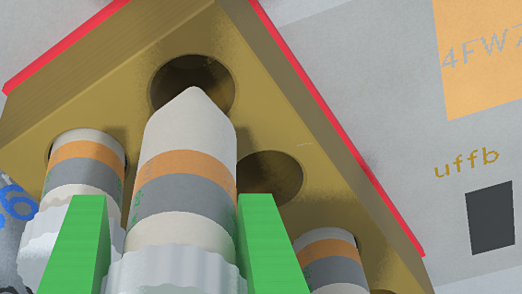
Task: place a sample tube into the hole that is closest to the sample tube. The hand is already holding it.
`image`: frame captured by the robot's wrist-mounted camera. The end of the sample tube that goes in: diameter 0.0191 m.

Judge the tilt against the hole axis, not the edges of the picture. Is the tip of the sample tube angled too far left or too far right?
Too far right
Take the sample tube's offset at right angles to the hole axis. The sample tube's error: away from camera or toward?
Toward the camera.
